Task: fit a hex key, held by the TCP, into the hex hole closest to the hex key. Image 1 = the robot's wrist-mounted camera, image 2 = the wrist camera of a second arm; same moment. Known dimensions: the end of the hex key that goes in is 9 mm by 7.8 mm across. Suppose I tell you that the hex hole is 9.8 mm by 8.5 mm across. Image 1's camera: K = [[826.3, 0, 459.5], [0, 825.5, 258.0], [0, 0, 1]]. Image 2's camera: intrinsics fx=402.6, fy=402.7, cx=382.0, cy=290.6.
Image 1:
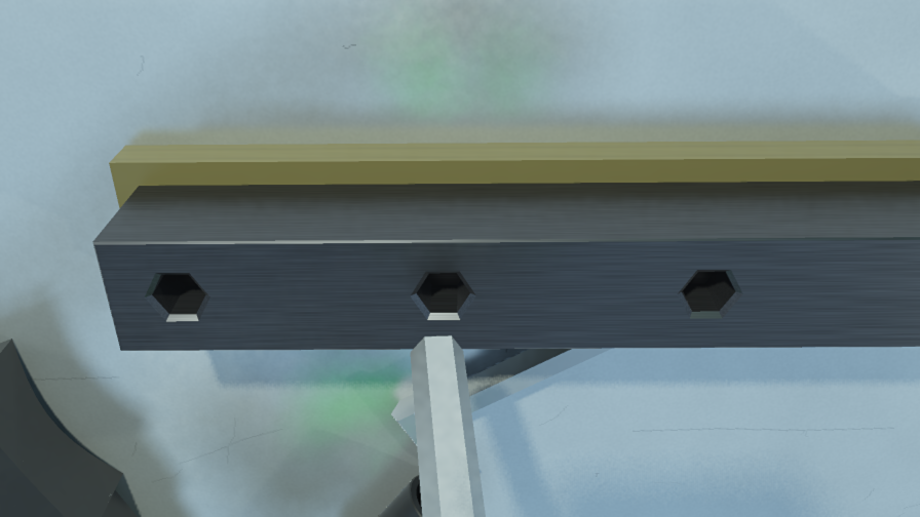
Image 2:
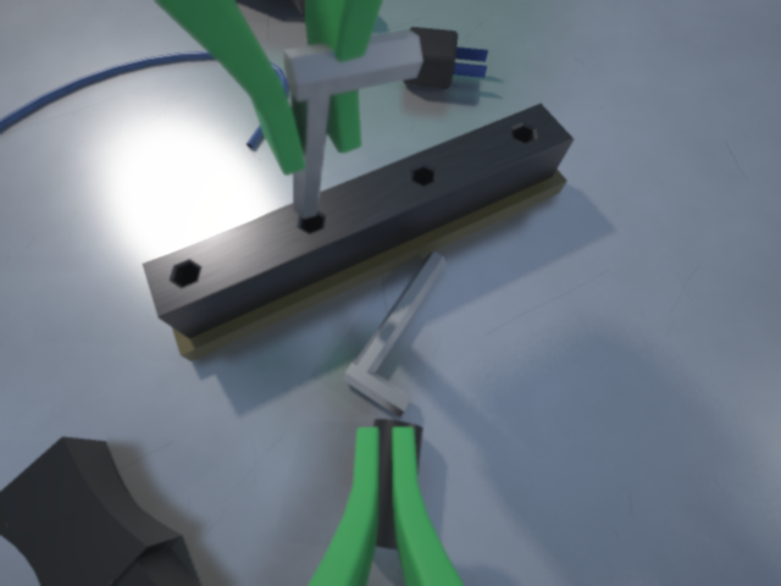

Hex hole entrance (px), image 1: (443, 296)
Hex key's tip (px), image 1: (436, 349)
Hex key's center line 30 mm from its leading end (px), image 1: (453, 511)
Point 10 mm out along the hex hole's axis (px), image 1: (442, 327)
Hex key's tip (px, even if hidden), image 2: (306, 207)
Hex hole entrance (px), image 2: (311, 221)
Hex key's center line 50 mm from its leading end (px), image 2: (310, 113)
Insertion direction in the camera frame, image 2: [0.00, 0.41, 0.91]
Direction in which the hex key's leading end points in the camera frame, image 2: [-0.20, 0.22, 0.95]
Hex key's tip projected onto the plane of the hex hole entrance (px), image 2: (312, 227)
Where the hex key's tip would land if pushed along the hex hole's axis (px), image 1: (438, 308)

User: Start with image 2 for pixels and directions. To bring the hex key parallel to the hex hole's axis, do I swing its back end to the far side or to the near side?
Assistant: Far side

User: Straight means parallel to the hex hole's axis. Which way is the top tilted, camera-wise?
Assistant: Toward the camera.

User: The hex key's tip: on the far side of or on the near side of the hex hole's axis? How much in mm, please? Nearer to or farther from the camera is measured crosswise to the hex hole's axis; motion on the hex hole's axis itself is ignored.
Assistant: Near side, 3 mm

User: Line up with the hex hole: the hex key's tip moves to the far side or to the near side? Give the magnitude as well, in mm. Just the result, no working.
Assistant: Far side, 3 mm

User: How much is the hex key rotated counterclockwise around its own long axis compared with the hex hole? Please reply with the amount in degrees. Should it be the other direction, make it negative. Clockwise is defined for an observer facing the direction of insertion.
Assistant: -4

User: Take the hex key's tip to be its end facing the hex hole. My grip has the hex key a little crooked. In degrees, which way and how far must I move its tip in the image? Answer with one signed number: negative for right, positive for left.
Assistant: -8°

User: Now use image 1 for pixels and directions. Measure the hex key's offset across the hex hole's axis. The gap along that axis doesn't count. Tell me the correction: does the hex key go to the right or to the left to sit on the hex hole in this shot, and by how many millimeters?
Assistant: To the right, 1 millimeter
